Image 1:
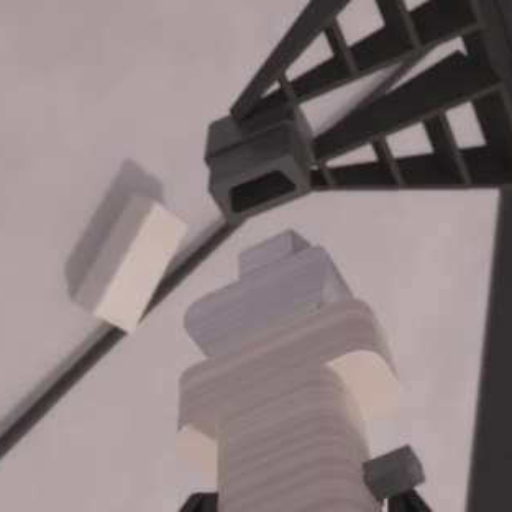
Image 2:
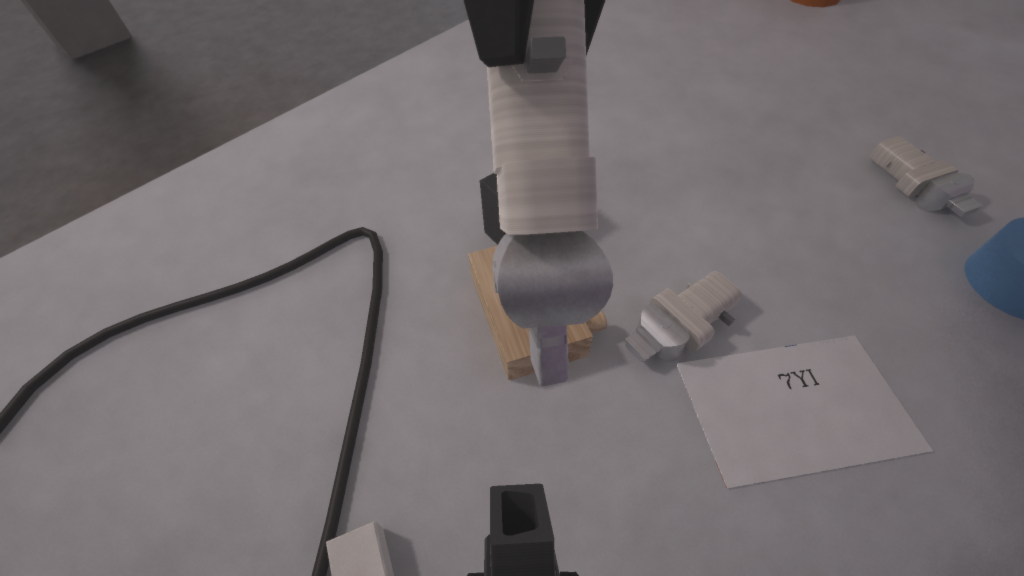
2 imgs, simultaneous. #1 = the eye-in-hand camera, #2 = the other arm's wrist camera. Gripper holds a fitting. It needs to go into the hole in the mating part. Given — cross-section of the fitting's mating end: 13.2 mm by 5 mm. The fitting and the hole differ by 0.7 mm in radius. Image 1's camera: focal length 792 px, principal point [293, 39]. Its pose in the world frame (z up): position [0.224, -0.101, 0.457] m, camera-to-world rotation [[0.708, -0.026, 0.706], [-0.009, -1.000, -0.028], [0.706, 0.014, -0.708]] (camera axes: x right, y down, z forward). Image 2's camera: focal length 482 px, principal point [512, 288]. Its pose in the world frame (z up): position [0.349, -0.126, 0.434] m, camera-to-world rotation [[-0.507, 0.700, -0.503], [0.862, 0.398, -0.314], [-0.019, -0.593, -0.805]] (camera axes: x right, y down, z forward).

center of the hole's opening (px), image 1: [259, 190]
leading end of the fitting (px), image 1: [270, 249]
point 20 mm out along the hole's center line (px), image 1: [258, 255]
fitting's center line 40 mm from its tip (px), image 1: [294, 463]
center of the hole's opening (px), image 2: [519, 510]
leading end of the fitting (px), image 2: [549, 372]
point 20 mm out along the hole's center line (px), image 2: [515, 404]
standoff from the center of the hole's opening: 27 mm
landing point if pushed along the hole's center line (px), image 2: [553, 525]
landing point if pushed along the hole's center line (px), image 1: [269, 160]
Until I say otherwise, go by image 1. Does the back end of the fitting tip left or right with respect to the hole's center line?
right
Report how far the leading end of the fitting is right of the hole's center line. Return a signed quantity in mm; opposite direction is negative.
2
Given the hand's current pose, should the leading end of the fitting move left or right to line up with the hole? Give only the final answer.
left
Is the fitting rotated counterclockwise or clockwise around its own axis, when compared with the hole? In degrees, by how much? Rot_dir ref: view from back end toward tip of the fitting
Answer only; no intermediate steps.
counterclockwise, 1°
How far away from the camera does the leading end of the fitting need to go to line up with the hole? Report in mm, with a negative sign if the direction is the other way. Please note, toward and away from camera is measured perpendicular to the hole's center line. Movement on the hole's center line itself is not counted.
7
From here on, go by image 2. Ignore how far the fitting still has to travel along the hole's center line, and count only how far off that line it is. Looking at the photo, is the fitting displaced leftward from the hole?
No
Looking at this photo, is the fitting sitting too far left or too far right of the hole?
It's sitting too far right.
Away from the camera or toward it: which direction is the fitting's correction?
Away from the camera.
